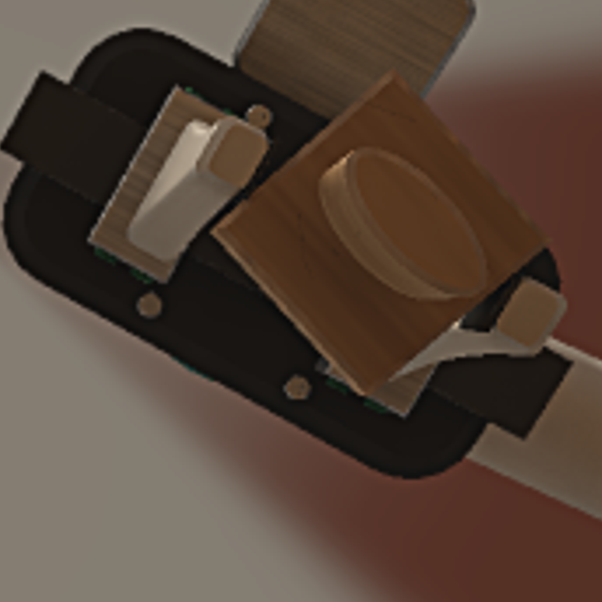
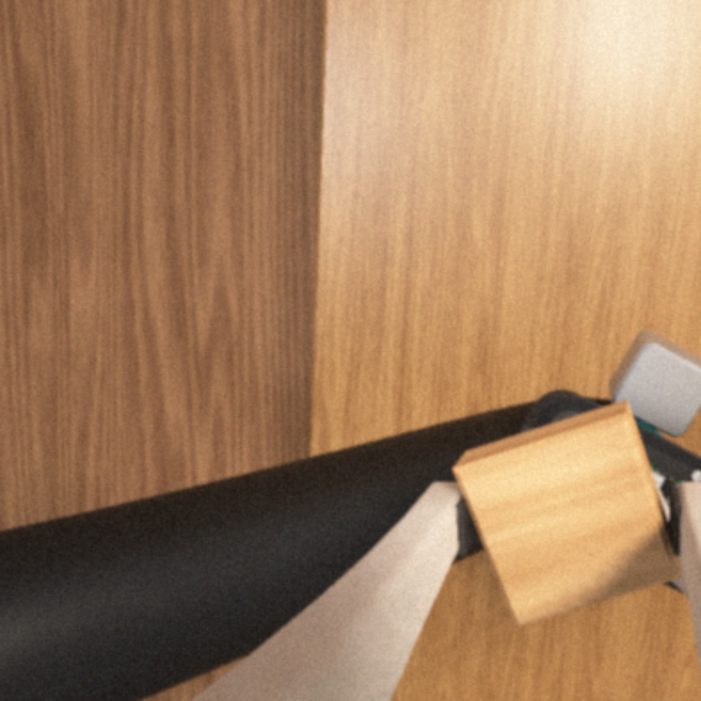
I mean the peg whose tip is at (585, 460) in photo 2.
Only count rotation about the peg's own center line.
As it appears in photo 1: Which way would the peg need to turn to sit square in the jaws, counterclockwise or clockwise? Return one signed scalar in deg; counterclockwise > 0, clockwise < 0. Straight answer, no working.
18
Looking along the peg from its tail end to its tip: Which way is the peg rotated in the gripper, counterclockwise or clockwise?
counterclockwise
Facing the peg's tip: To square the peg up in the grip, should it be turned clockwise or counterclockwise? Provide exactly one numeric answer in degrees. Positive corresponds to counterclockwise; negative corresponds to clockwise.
18
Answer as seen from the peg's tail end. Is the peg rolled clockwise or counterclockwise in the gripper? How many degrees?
18° counterclockwise
